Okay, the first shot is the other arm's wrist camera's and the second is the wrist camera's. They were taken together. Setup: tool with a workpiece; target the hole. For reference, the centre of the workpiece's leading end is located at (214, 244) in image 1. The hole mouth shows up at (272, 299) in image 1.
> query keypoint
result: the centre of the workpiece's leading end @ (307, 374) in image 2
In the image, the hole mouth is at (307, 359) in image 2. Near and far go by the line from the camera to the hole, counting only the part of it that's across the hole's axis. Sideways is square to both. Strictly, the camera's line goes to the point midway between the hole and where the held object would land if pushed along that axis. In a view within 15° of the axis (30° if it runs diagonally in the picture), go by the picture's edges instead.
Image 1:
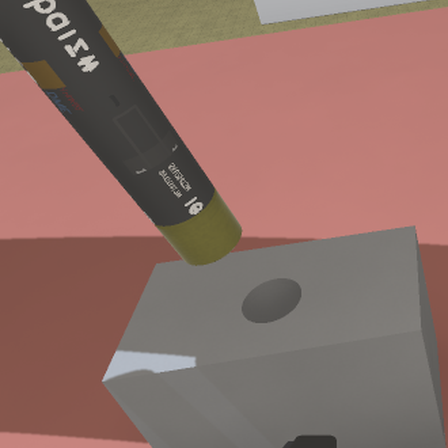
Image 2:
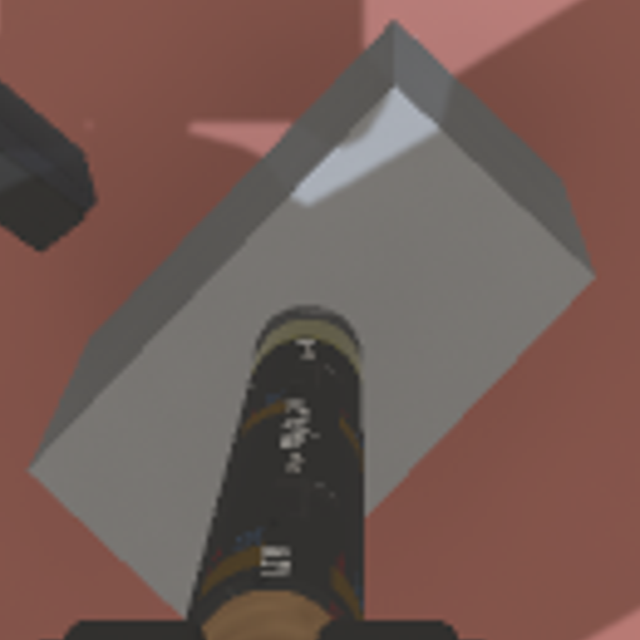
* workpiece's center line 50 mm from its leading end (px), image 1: (77, 63)
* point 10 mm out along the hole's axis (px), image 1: (260, 273)
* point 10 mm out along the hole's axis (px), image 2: (304, 384)
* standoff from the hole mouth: 25 mm
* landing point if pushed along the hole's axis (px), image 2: (315, 311)
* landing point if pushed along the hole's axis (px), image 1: (247, 314)
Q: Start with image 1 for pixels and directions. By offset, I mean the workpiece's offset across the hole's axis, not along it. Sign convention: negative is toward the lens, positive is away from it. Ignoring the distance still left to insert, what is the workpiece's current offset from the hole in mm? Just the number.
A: -1
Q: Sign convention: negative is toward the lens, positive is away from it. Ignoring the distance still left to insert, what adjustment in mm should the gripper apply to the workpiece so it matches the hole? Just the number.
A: 1
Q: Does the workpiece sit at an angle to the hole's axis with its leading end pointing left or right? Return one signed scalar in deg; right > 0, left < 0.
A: 9
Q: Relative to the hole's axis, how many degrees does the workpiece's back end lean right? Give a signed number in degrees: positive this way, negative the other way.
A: -9
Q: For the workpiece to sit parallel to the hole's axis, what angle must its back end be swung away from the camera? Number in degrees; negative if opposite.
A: 2
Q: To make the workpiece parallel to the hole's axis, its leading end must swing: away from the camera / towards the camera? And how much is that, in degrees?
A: towards, 2°
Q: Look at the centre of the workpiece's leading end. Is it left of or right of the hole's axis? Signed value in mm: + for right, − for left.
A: -7
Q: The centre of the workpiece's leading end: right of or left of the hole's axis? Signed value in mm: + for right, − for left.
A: -7
